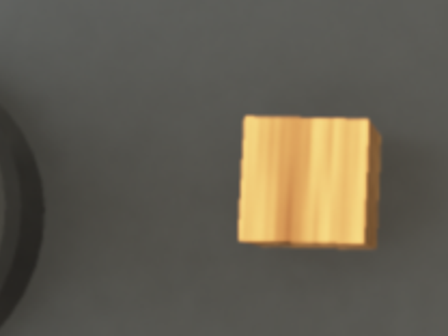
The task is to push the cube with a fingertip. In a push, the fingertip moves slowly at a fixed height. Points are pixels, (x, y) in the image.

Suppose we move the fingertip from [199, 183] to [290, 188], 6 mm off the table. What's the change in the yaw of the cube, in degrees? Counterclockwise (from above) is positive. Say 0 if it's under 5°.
0
